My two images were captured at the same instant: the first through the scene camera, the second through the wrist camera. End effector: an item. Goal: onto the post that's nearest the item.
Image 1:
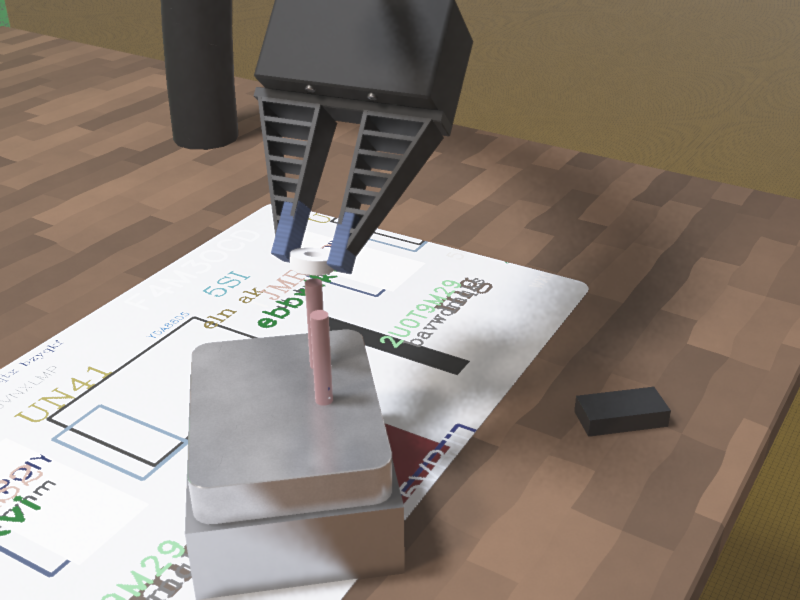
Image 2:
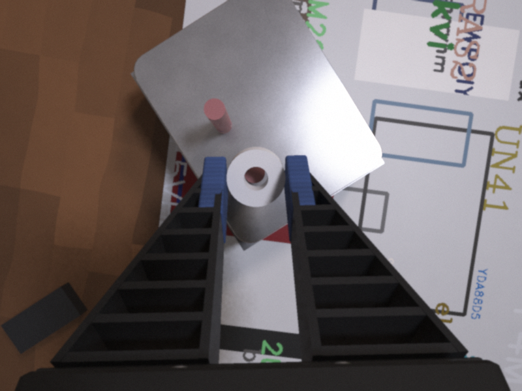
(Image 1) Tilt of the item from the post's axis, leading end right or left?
left
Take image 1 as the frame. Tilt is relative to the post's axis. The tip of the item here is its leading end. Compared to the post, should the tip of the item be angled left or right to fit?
Right.
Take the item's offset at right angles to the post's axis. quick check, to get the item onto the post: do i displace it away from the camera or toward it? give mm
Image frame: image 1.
toward the camera, 1.1 mm
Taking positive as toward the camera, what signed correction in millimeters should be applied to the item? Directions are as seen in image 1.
+1.1 mm
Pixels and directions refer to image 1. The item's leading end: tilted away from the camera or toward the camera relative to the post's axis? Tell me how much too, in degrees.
toward, 11.1 degrees
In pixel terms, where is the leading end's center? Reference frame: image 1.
(312, 268)
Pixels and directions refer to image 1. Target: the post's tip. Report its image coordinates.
(313, 282)
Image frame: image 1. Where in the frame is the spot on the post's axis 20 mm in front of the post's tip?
(311, 247)
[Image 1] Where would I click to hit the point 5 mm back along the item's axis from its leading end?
(312, 259)
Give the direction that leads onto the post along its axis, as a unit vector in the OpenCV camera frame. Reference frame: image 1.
[0.01, 0.86, 0.52]
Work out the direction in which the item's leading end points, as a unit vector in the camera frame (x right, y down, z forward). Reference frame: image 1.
[-0.09, 0.94, 0.33]
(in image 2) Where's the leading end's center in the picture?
(256, 174)
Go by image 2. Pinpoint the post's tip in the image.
(254, 172)
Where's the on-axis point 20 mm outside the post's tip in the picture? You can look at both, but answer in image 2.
(254, 171)
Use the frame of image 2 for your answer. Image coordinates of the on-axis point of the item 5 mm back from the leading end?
(256, 177)
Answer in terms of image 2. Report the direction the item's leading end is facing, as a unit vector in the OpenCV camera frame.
[-0.01, -0.27, 0.96]
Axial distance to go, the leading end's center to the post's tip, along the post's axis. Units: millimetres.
7.7 mm
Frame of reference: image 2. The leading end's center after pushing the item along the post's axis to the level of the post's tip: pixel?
(256, 174)
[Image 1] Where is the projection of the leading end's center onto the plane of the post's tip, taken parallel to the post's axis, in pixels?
(313, 281)
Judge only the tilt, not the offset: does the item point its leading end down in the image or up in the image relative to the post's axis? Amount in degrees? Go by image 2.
up, 12.7 degrees
